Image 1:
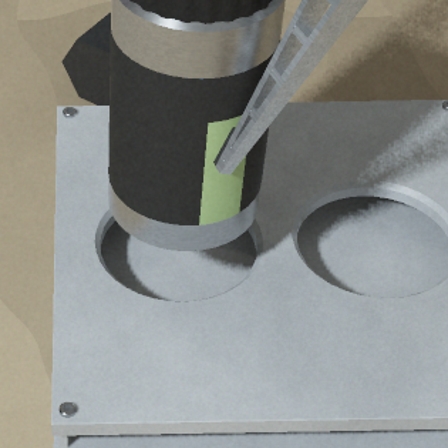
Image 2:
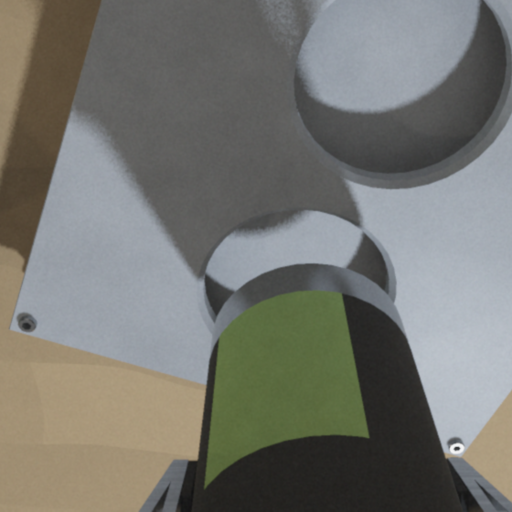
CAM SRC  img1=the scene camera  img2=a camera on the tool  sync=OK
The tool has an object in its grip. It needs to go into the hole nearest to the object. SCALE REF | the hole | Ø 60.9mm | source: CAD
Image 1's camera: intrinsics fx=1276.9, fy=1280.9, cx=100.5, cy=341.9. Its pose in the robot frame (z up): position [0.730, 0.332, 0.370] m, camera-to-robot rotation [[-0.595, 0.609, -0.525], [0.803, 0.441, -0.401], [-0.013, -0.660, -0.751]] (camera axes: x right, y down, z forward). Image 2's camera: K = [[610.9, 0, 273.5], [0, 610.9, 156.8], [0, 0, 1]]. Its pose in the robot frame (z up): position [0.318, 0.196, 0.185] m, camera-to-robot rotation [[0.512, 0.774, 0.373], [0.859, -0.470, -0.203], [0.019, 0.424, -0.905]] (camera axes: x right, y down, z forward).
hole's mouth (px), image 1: [178, 240]
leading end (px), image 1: [182, 202]
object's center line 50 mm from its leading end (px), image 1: [190, 93]
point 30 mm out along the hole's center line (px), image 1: [181, 181]
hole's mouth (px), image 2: [296, 294]
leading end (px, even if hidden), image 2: [307, 339]
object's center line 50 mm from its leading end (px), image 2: [322, 494]
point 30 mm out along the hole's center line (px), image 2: [302, 361]
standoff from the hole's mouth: 21.1 mm
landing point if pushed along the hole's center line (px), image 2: [303, 294]
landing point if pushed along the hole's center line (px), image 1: [180, 243]
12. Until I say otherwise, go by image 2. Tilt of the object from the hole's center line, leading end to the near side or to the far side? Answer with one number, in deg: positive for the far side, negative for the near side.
+1
